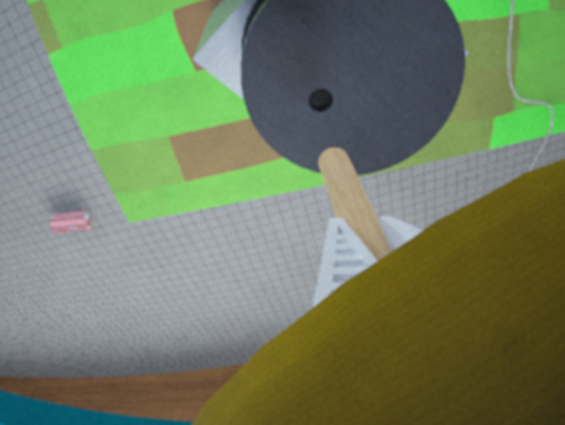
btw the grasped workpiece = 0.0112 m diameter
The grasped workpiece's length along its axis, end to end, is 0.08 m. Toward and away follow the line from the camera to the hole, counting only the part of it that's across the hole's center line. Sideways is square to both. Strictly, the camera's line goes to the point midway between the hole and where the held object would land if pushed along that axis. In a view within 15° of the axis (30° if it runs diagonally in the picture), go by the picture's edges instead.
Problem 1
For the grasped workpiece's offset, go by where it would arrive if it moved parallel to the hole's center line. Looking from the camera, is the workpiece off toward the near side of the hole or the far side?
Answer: Far side
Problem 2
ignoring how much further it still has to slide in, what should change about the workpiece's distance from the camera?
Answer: make it closer
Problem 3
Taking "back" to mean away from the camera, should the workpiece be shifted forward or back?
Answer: forward
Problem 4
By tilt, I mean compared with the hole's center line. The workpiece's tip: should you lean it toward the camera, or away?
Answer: toward
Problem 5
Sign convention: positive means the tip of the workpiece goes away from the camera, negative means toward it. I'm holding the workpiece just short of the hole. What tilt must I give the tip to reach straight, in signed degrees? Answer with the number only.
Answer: -6.6
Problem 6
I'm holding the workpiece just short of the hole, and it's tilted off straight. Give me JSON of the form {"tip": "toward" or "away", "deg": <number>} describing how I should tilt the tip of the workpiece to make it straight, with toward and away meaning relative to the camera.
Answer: {"tip": "toward", "deg": 6.6}
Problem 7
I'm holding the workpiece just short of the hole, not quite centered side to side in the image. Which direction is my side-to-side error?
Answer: Leftward.
